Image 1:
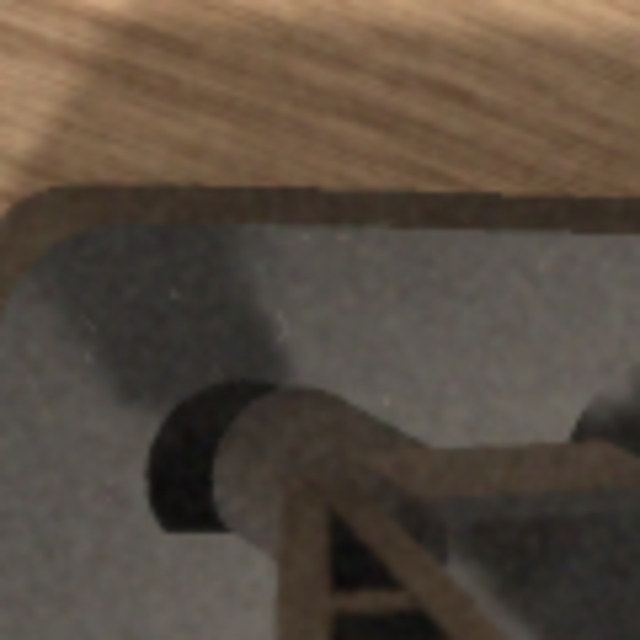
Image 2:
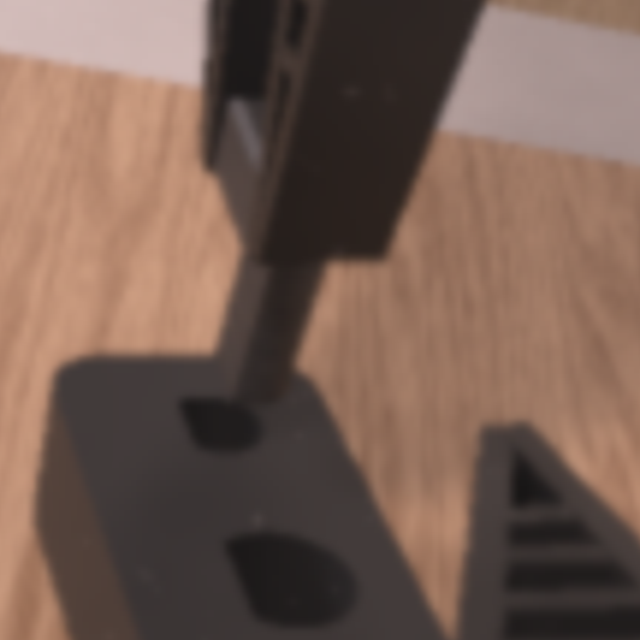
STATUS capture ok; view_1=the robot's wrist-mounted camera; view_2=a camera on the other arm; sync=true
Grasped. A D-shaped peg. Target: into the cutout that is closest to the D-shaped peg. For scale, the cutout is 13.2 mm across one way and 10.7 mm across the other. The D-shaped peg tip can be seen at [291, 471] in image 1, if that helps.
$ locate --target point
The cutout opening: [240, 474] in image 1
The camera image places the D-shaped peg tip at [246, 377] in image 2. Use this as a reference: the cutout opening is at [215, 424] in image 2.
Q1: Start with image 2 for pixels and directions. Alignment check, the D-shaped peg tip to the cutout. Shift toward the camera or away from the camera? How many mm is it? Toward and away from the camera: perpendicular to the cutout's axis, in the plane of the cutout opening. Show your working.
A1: Image 2: leading end at [246, 377], cutout at [215, 424]
Image 1: leading end at [291, 471], cutout at [240, 474]
Let g be the gap along the axis, d the offset away from image 2's camera, and s the offset to the right in image 2
s ≈ 2.6 mm
In image 2 it looks 6.6 mm out along the axis: 0.84 g + 0.55 d = 6.6
In image 1 it looks 2.0 mm out along the axis: 0.29 g - 0.86 d - 0.42 s = 2.0
Solving: g = 8.4 mm, d = -0.8 mm
Answer: 0.8 mm away
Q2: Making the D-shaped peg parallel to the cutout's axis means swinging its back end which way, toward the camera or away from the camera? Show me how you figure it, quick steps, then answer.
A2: If it were straight, the D-shaped peg would be seen about 58° from end-on
It's seen about 48° from end-on
Its back end leans 58 - 48 = 10° toward the camera, so its leading end points away from the camera
Answer: Away
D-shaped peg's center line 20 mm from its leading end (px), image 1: [419, 552]
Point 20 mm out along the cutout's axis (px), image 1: [301, 546]
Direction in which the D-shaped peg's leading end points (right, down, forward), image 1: [-0.20, -0.31, 0.93]
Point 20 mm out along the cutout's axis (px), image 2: [243, 292]
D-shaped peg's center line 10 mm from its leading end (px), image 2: [262, 319]
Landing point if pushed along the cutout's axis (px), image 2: [234, 431]
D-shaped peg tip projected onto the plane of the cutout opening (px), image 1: [265, 443]
